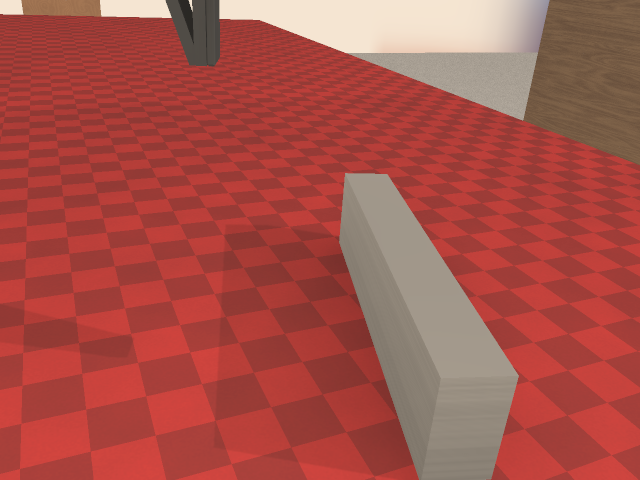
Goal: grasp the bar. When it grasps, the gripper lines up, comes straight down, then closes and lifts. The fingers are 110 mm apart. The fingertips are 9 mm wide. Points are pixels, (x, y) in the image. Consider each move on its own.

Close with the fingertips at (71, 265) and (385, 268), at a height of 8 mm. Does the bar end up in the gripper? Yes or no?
No

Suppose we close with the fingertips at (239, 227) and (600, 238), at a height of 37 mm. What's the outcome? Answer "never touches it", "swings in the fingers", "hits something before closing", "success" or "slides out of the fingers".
never touches it

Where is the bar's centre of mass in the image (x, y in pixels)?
(399, 286)
